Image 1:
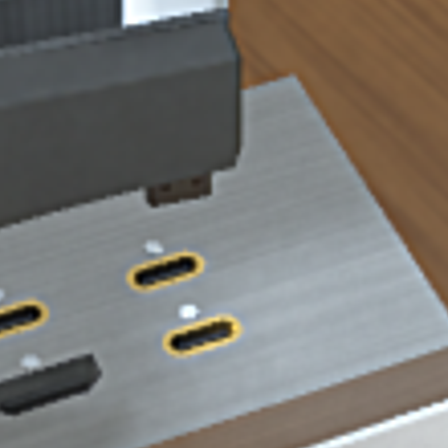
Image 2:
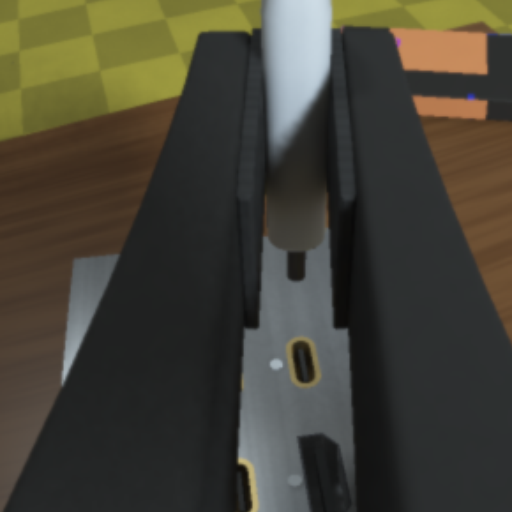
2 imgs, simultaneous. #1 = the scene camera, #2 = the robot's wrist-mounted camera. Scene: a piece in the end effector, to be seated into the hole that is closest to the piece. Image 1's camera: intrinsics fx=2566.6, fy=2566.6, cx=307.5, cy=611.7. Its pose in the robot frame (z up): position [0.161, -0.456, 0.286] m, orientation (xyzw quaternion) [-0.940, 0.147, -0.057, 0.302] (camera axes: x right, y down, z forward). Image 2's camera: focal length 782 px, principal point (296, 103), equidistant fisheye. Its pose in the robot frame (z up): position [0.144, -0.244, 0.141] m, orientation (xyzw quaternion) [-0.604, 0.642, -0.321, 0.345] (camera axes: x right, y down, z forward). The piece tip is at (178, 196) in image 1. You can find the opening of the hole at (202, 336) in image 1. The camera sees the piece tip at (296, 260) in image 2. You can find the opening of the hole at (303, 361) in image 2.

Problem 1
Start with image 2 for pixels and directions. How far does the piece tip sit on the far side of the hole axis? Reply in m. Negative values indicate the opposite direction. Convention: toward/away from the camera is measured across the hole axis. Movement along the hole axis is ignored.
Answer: -0.003
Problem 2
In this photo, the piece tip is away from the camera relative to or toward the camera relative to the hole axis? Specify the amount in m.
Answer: 0.003 m toward
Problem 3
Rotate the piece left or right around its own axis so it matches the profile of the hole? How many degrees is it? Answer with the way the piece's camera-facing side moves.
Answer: 8° right
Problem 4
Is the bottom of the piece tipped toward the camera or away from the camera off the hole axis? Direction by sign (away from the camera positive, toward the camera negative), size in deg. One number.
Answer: 0
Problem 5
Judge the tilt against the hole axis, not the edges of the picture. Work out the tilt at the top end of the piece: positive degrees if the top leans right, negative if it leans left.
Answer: +3°
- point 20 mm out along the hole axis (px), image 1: (199, 226)
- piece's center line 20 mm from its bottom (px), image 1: (176, 76)
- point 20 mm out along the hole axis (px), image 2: (296, 278)
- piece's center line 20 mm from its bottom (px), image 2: (296, 143)
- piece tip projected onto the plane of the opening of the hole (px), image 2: (305, 374)
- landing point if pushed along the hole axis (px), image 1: (183, 342)
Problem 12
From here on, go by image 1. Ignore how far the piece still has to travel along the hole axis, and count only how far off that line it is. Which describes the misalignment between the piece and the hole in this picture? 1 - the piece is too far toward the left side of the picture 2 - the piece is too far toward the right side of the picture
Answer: 1
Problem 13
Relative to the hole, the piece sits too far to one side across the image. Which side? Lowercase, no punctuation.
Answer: left
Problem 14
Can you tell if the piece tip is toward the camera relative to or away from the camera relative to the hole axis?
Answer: toward
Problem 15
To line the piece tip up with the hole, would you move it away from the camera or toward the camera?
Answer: away
